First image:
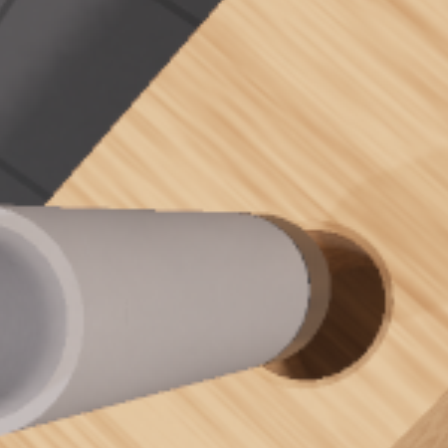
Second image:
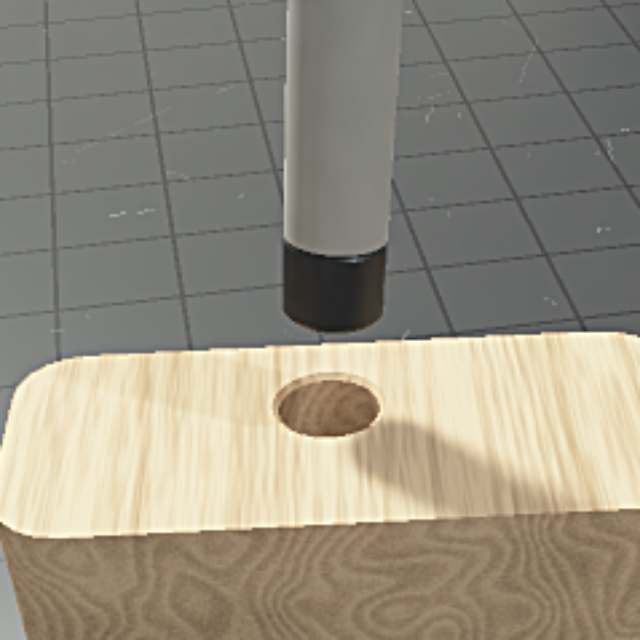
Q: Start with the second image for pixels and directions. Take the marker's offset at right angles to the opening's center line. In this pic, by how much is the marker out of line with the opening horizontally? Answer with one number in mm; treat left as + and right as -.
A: -1 mm
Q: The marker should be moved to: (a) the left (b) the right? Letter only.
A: a
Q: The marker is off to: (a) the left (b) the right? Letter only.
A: b
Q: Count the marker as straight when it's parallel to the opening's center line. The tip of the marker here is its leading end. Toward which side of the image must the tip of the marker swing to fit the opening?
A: Right
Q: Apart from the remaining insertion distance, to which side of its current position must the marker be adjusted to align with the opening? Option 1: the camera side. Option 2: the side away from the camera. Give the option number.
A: 2
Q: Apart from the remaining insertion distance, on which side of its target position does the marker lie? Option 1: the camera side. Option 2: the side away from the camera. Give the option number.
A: 1
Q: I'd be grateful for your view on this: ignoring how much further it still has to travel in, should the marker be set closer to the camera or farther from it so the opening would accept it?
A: farther
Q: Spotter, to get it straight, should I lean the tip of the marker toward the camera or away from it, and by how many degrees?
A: Away from the camera, 6°
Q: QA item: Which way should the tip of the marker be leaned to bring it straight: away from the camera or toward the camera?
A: The tip should be leaned 6° away from the camera.
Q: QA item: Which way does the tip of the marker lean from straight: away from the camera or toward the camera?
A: The tip leans 6° toward the camera.
